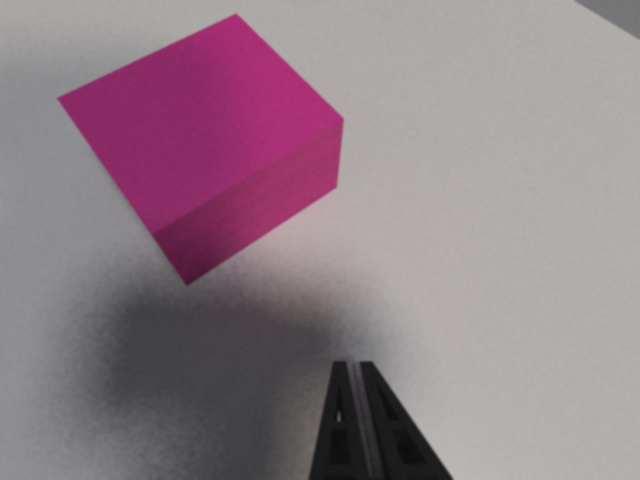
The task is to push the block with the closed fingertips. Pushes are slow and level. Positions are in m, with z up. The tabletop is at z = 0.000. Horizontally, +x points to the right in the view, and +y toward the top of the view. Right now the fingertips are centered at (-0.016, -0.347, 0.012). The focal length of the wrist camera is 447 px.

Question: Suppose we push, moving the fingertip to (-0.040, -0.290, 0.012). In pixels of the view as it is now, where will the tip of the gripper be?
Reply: (261, 162)

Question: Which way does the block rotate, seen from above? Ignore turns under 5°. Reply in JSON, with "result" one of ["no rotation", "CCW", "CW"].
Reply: {"result": "CCW"}
